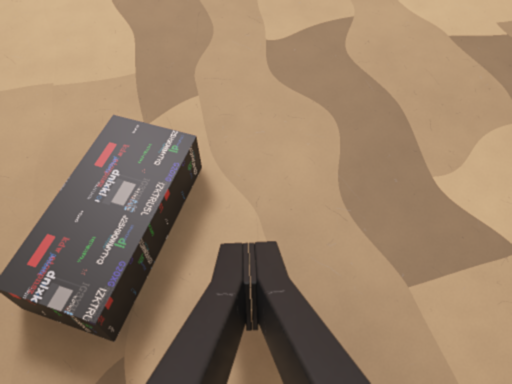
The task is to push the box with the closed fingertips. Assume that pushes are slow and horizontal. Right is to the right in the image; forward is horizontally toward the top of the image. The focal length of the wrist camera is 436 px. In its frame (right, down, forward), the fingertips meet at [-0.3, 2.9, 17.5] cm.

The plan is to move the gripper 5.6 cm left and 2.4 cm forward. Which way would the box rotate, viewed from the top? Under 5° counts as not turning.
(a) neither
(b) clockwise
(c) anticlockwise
a

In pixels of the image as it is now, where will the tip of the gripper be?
[119, 212]

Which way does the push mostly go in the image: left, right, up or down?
left

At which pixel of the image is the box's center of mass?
[113, 217]

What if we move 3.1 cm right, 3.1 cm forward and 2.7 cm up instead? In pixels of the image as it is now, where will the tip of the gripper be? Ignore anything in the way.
[328, 160]
